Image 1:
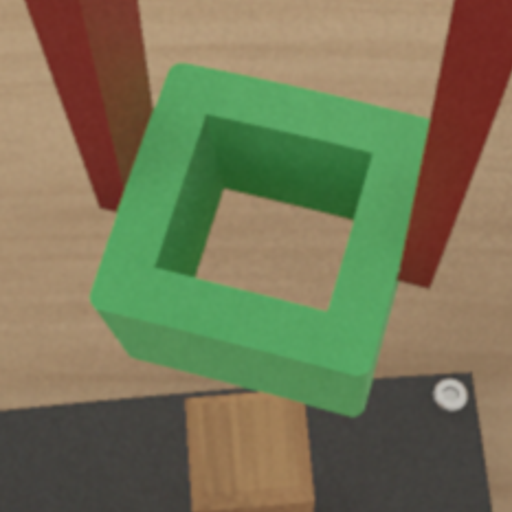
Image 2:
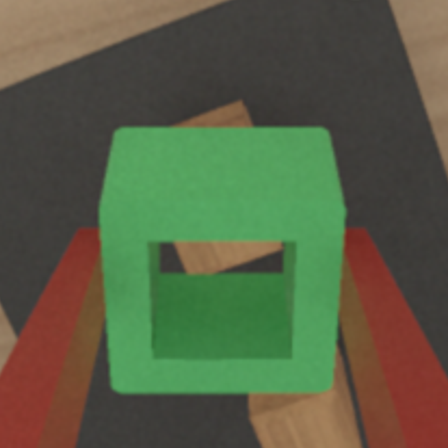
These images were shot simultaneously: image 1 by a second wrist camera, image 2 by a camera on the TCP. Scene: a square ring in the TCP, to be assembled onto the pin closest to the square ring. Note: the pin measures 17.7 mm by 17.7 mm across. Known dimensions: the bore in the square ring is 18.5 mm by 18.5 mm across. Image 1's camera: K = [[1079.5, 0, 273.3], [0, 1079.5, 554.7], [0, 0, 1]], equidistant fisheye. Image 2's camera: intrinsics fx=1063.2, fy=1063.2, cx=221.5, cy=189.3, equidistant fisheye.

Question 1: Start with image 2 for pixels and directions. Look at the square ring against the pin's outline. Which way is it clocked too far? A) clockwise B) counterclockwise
A
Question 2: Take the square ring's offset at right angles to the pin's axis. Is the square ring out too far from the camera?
No
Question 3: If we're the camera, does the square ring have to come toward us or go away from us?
away from us
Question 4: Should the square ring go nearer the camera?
No
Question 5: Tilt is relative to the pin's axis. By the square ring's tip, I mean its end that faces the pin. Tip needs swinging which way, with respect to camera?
Away from the camera.
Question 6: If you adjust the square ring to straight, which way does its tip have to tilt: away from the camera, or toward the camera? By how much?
Away from the camera, 10.1 degrees
